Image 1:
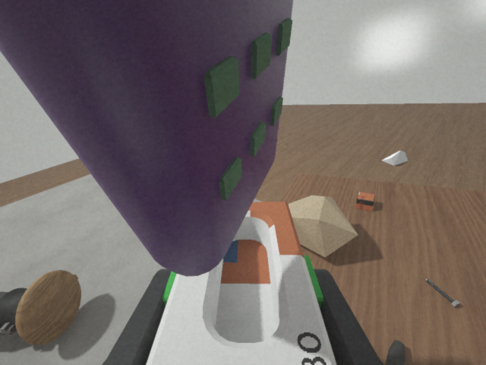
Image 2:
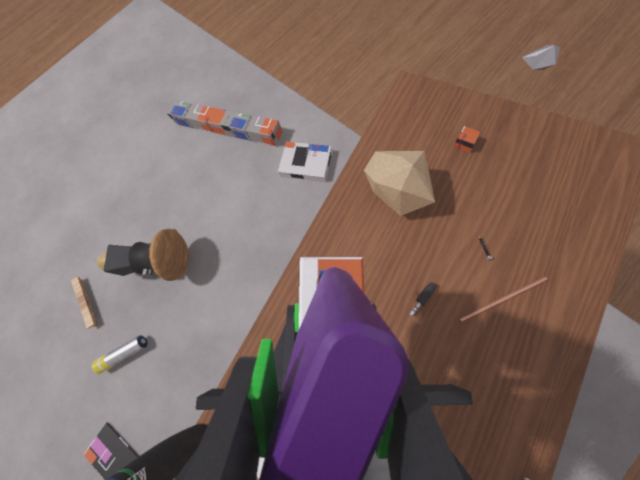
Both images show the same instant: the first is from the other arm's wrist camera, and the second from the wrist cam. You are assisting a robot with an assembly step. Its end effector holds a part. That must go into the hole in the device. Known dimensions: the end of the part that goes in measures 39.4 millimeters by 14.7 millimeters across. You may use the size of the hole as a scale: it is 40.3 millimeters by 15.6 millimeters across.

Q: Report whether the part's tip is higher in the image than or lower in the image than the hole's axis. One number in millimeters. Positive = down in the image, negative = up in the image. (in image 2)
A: 0
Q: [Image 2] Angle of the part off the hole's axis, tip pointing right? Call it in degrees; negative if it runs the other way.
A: +1
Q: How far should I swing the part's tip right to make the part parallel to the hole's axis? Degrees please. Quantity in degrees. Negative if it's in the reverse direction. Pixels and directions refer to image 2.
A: -1
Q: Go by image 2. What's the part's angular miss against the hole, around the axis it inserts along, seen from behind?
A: 23 degrees clockwise
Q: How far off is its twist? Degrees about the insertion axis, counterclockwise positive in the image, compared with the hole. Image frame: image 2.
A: -23
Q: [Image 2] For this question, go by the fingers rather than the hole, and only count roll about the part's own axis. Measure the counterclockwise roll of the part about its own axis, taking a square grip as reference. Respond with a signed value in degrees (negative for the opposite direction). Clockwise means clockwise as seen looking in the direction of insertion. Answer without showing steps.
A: -23
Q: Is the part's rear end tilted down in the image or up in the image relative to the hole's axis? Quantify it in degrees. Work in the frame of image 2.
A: down, 18 degrees
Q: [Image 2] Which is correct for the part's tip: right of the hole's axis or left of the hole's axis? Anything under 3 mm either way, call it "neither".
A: left
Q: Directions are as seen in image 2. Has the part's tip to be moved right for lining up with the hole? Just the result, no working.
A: yes
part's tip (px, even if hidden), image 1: [224, 193]
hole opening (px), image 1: [245, 257]
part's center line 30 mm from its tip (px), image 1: [205, 41]
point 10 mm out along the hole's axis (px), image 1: [246, 229]
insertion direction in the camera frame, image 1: [0.00, 0.88, 0.48]
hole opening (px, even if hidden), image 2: [333, 310]
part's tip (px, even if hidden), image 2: [325, 309]
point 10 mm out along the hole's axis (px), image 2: [334, 309]
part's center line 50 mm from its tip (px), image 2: [326, 356]
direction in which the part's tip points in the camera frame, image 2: [0.01, -0.01, 1.00]
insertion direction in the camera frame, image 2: [0.00, 0.29, 0.96]
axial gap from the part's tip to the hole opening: 21 mm
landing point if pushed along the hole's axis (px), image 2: [324, 311]
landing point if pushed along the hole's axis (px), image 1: [227, 257]
